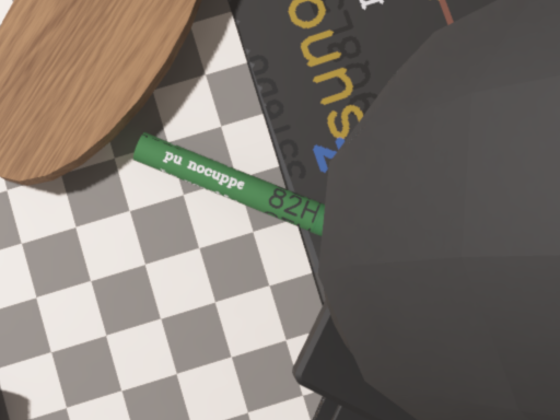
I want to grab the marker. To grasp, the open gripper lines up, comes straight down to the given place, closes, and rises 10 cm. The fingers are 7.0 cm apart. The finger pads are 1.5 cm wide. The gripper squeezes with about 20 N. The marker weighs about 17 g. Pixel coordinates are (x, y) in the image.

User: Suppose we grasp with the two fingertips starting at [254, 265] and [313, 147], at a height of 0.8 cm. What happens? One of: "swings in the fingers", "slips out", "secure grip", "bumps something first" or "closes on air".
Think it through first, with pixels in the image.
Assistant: Way in: clear.
The fingers overlap it by 0.9 cm from their tips.
Width at the pads: 1.6 cm
Once gripped, the pads press on it head-on.
Weight: about 17 g
Center of mass: [263, 196], 1.3 cm horizontally from the middle of where it's gripped
The pads can hold that.
Answer: secure grip
